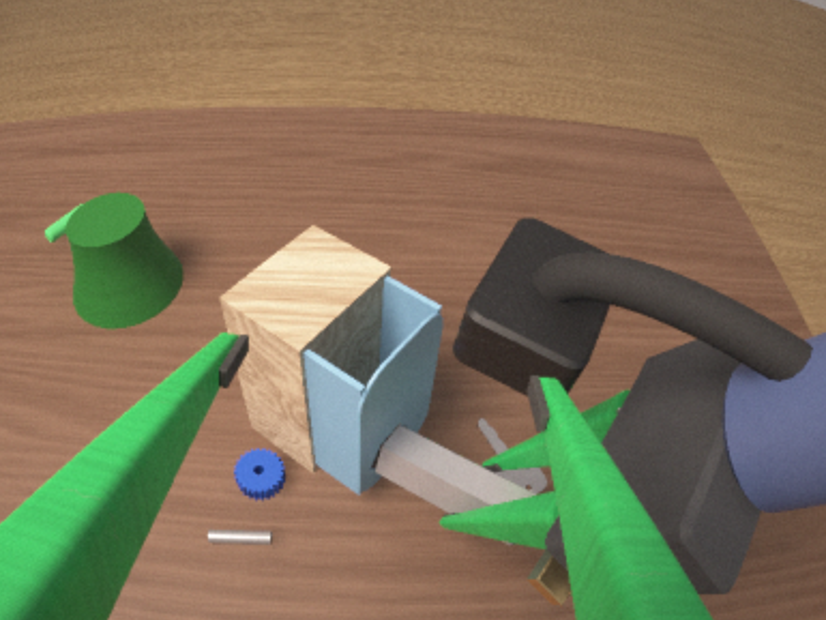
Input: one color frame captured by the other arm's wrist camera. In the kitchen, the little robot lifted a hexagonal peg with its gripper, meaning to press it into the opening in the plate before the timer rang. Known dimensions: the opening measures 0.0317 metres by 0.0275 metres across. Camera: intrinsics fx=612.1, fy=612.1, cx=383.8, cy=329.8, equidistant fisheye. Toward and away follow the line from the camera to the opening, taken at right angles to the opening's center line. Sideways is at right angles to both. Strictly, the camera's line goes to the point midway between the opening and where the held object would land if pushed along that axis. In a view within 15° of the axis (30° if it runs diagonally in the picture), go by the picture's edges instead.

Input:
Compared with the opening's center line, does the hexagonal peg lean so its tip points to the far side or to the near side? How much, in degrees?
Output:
Far side, 6°

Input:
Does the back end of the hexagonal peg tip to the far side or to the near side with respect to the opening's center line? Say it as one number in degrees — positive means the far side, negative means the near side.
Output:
-6

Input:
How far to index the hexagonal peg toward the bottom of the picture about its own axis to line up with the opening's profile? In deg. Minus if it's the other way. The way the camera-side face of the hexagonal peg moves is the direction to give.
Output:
-1

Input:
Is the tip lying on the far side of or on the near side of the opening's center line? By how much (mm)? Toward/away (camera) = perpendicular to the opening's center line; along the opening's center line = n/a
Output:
Can't tell exactly from this view: somewhere between 18 mm to the near side and 1 mm to the far side. I'd look again from closer, or from another side.

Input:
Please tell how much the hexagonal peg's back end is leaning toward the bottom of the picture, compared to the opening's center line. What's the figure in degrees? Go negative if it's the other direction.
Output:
-5

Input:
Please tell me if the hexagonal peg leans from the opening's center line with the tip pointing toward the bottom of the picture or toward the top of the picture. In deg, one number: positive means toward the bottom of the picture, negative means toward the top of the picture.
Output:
5

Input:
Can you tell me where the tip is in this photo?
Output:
(392, 450)

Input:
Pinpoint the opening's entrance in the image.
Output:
(388, 447)

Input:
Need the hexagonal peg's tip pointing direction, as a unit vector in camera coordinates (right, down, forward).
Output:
[-0.81, -0.37, 0.45]

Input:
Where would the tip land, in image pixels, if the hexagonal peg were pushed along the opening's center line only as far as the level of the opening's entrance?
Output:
(387, 446)
